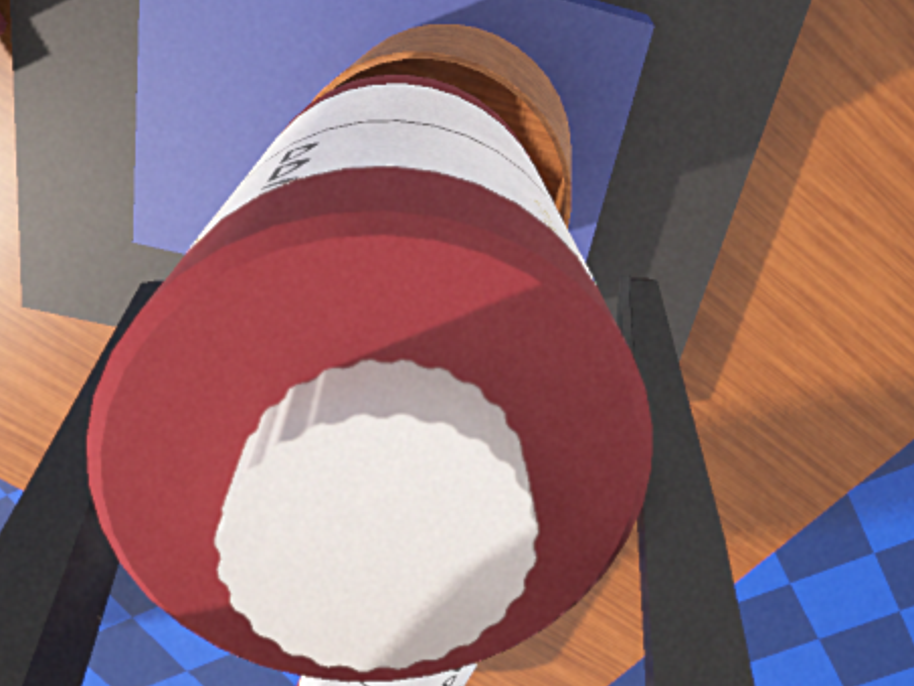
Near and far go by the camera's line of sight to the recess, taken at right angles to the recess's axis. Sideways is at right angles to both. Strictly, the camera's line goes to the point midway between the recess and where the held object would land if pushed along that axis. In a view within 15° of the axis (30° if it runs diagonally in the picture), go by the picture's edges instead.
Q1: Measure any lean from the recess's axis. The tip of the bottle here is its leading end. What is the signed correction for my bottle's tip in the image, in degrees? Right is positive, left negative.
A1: 6°
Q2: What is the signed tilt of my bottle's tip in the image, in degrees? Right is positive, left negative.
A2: -6°
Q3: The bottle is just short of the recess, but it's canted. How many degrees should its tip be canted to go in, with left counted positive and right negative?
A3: -6°
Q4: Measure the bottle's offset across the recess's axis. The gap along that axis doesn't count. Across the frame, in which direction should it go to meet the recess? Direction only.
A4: right
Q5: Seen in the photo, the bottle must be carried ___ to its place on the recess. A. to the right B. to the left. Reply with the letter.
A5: A
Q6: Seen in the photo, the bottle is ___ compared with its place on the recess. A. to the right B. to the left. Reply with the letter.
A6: B
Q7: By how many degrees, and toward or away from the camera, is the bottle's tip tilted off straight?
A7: 7 degrees, away from the camera.
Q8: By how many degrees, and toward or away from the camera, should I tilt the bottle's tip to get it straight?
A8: 7 degrees, toward the camera.
